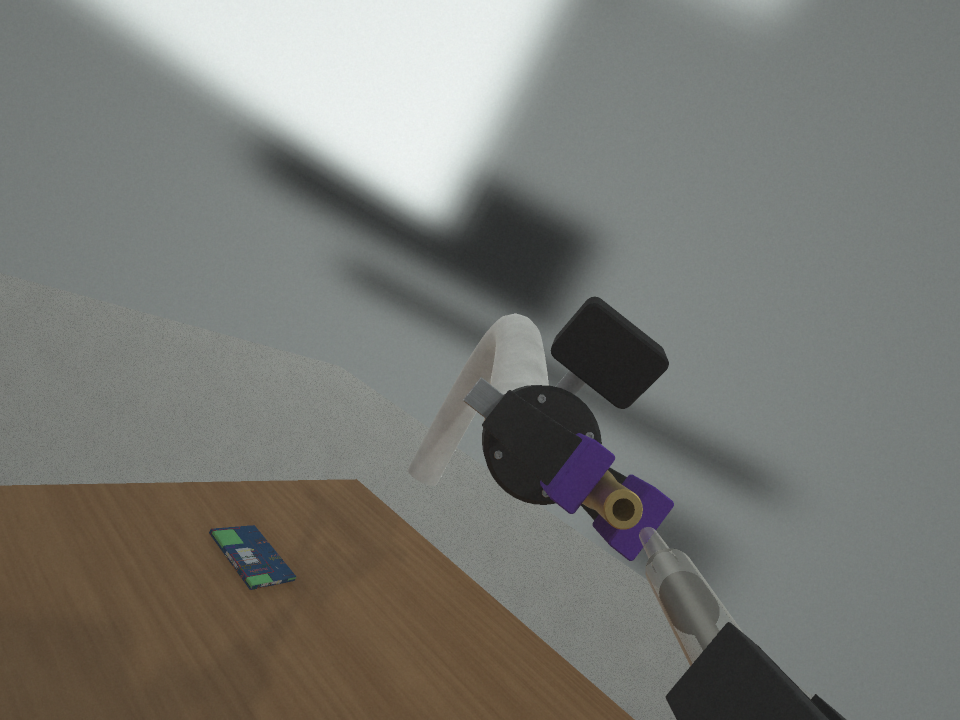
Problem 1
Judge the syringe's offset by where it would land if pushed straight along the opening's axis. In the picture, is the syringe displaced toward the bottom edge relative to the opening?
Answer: Yes
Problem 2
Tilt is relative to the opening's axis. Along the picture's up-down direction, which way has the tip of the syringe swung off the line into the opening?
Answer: Upward
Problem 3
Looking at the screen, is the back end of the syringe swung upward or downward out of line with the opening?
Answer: downward
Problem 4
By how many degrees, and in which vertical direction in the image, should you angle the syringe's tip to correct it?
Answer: 7° down
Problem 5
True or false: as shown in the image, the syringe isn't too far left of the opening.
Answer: True
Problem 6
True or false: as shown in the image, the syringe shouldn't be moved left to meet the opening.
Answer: False
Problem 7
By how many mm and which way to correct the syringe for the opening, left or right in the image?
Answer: 2.2 mm left
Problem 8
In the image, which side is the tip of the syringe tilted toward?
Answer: Right
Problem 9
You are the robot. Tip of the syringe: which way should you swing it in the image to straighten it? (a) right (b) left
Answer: b
